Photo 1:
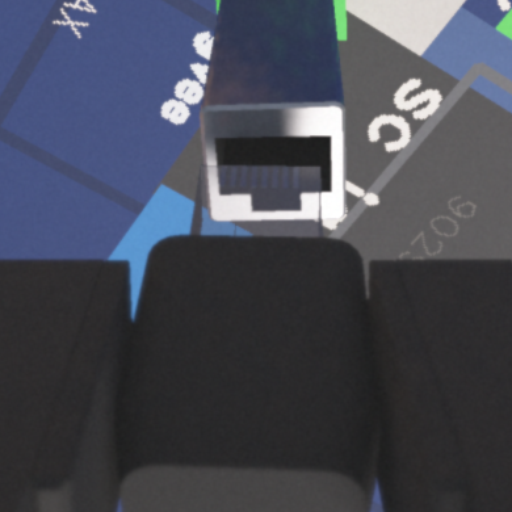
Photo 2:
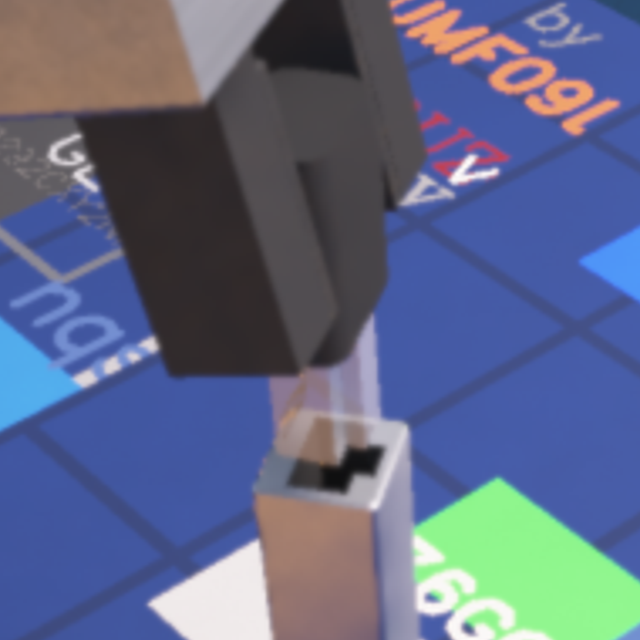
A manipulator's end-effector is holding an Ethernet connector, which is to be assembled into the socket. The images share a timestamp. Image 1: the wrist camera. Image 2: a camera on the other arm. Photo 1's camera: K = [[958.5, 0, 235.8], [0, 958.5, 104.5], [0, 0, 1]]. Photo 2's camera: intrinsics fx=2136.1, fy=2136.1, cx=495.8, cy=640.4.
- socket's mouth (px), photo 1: x=274, y=165
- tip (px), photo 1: x=260, y=193
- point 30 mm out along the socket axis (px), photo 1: x=267, y=372
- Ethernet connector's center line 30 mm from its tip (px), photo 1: x=247, y=423
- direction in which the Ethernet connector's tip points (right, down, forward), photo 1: [0.05, -0.47, 0.88]
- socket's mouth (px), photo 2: x=331, y=455
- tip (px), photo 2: x=324, y=427
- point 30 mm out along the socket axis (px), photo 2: x=310, y=226
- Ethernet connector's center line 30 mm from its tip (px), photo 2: x=303, y=190
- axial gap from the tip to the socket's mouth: 5 mm
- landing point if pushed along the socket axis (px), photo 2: x=328, y=462
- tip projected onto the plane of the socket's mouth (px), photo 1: x=261, y=166
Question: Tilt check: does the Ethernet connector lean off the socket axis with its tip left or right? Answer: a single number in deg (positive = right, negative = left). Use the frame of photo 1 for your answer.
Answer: 0.0
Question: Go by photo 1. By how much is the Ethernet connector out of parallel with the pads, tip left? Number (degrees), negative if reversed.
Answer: -2.4
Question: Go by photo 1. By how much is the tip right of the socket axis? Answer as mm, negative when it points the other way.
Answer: -1
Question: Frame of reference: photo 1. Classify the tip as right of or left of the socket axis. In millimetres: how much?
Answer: left, 1 mm
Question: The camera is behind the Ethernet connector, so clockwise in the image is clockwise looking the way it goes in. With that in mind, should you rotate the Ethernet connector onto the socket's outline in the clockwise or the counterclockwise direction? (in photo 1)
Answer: Rotate it in the counterclockwise direction.
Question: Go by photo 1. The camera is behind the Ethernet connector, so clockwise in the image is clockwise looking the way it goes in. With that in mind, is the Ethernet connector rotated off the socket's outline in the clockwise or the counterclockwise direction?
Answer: It's rotated off in the clockwise direction.
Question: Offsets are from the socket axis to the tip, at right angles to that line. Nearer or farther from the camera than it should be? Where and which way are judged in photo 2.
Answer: nearer
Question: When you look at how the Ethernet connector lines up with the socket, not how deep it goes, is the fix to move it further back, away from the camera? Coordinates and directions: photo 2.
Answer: Yes
